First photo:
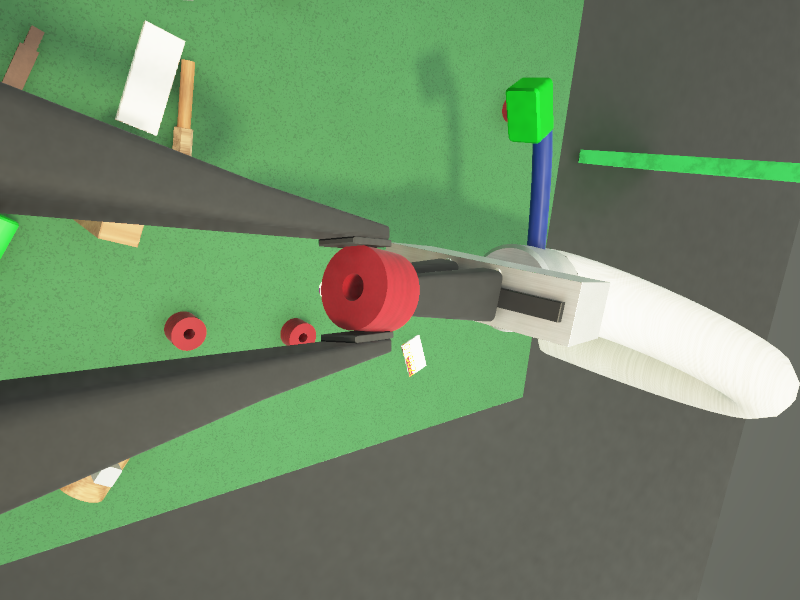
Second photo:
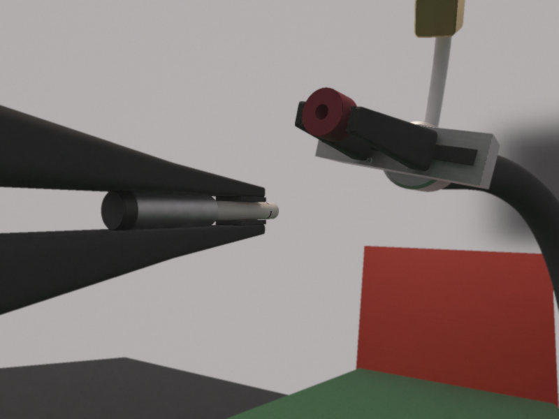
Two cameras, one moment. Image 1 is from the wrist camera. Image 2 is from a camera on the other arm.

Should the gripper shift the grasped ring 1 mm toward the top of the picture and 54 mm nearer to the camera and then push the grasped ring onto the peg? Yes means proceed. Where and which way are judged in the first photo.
No. That move goes the wrong way. Swing the grasped ring's rear end 6° toward the bottom of the picture, pivoting on its leading end. Move the grasped ring 1 mm toward the top of the picture and 54 mm further from the camera. Then push it straight on.
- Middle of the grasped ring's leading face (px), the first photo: (386, 292)
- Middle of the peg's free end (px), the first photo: (325, 289)
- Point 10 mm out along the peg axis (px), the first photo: (309, 290)
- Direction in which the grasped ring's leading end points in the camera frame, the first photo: [0.58, 0.08, 0.81]
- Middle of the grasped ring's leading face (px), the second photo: (321, 111)
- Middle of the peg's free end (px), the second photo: (272, 210)
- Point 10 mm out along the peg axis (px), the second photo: (283, 210)
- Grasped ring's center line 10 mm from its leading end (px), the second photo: (331, 116)
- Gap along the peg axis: 30 mm
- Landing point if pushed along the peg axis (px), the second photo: (291, 98)
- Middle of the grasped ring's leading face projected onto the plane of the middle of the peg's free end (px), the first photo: (434, 290)
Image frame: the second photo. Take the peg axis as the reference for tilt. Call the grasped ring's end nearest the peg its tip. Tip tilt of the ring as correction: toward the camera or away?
As correction, the tip should be tilted 6° toward the camera.
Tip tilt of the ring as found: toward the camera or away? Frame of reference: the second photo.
As found, the tip is tilted 6° away from the camera.
